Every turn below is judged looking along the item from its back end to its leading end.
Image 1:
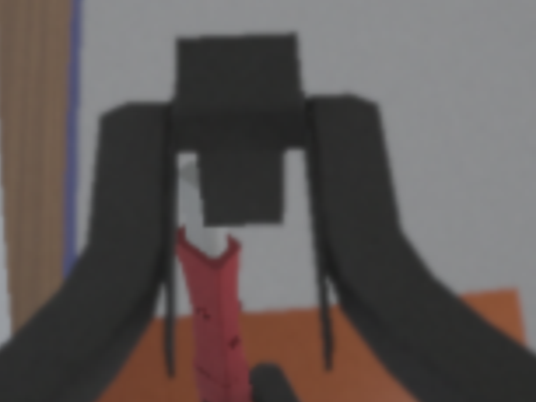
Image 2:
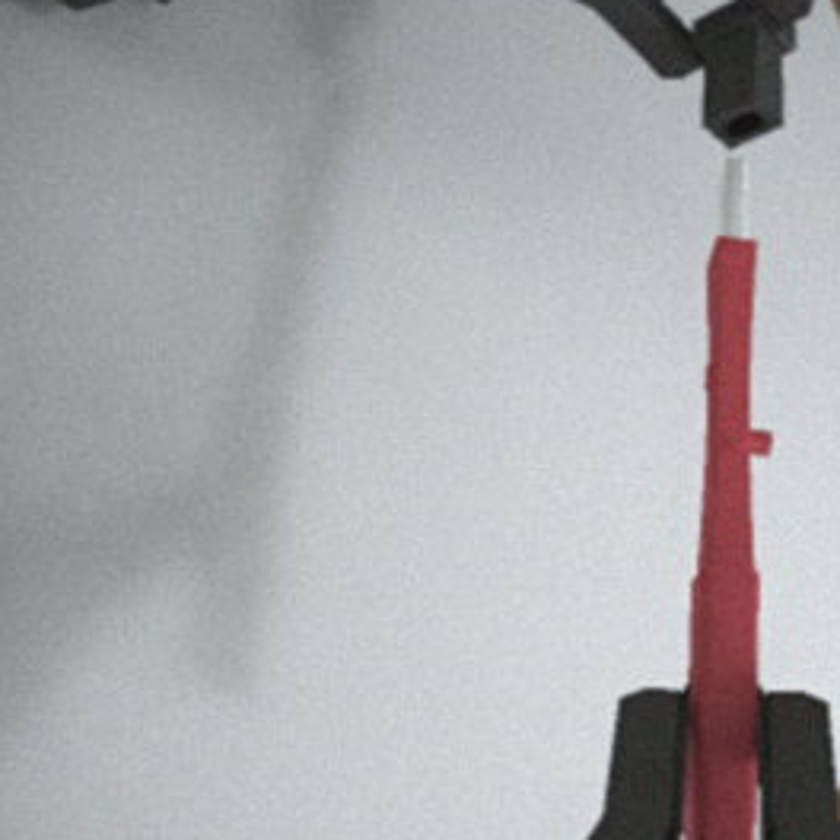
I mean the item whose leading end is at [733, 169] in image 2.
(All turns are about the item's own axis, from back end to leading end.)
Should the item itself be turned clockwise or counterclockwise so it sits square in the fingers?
Counterclockwise
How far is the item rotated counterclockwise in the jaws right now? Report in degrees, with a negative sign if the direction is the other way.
-12
